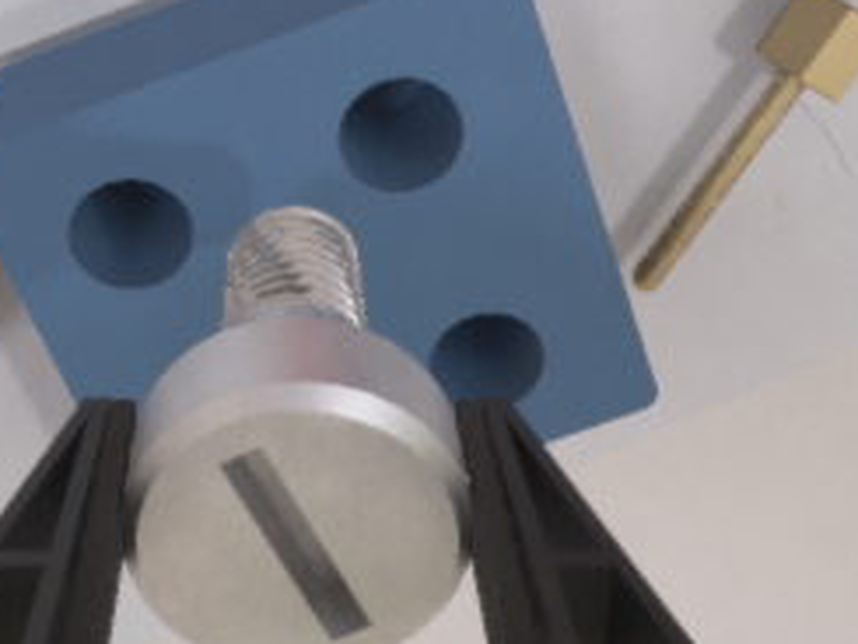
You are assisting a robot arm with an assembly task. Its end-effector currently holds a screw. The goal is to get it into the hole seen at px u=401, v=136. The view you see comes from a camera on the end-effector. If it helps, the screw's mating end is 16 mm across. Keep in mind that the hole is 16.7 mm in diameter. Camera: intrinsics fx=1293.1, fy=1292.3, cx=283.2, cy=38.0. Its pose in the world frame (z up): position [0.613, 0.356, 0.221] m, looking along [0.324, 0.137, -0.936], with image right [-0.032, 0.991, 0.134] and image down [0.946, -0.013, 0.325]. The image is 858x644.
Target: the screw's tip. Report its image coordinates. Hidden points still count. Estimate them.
(293, 262)

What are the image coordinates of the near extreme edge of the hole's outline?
(388, 79)

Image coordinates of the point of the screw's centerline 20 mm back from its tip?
(294, 355)

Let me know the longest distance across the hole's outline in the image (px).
127

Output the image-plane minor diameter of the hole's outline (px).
113

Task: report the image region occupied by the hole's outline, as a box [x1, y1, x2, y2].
[338, 77, 463, 192]

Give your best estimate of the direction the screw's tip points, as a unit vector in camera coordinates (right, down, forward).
[0.00, -0.33, 0.94]

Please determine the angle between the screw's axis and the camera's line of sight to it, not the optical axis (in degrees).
29.0

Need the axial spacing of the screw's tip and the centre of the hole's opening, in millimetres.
17

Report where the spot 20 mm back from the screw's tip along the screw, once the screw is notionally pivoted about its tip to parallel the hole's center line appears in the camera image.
(307, 358)

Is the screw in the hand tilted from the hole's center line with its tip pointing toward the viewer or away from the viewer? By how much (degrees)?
2.3° away

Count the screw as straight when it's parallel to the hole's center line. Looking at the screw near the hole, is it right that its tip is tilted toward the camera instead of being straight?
No

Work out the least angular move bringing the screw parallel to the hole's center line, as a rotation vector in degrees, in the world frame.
[-4, 1, 0]

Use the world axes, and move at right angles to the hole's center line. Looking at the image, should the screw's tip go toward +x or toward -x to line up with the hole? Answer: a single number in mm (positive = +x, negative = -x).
-9

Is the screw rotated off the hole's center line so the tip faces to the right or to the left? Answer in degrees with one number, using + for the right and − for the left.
3.5

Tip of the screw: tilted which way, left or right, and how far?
3.5° to the right

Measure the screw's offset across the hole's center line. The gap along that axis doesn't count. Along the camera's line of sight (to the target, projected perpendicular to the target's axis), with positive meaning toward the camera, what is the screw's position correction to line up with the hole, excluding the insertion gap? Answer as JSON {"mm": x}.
{"mm": 4}

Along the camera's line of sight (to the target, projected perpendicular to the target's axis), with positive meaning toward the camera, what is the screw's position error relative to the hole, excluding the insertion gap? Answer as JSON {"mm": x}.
{"mm": -4}

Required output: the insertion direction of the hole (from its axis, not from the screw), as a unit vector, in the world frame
[-0.03, 0.06, -1.00]
